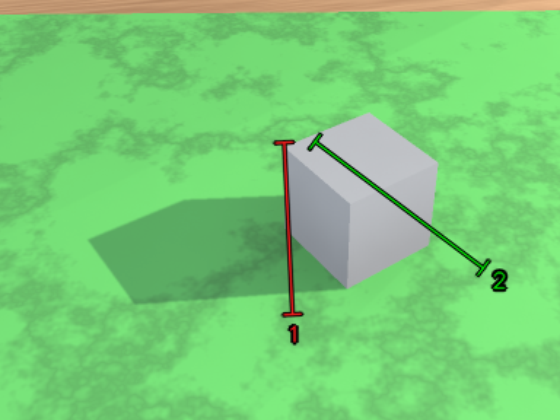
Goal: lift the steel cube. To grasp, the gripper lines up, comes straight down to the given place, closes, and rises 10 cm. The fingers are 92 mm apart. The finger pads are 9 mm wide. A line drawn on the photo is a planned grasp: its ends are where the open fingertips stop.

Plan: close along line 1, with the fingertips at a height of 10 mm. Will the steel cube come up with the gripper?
No.
